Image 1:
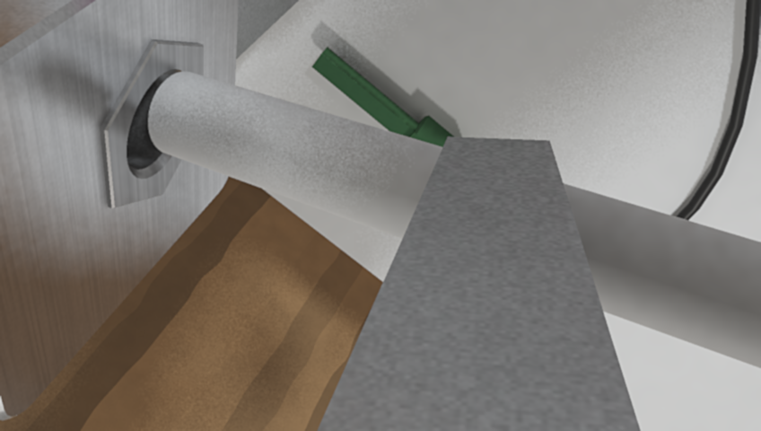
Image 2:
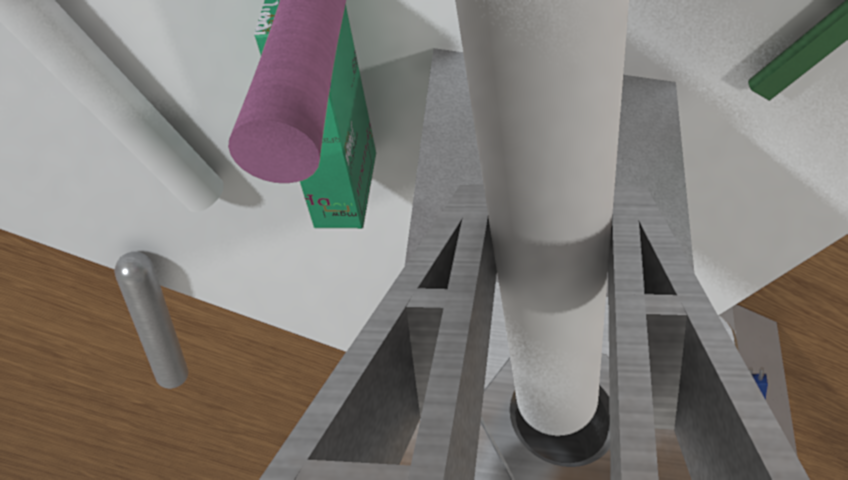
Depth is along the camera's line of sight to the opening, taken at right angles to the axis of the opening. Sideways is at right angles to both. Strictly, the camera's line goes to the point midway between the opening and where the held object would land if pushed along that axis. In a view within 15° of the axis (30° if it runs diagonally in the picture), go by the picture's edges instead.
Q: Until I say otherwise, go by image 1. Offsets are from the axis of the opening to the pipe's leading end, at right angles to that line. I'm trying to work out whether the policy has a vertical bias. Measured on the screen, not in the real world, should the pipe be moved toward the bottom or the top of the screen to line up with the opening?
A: Bottom

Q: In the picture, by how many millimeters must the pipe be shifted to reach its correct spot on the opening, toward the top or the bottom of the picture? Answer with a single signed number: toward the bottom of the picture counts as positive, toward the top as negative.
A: +3.5 mm

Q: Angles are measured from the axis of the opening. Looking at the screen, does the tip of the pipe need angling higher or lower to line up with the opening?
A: Higher

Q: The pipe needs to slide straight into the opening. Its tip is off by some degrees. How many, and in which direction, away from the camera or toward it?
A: 16 degrees, away from the camera.

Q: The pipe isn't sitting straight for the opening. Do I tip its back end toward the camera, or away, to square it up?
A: Away

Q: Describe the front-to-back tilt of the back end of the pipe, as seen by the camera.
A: Leaning toward the camera

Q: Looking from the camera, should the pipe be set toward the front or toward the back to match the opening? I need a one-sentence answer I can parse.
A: It should be set toward the front.

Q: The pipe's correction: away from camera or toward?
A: Toward the camera.

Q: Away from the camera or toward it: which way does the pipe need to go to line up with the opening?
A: toward
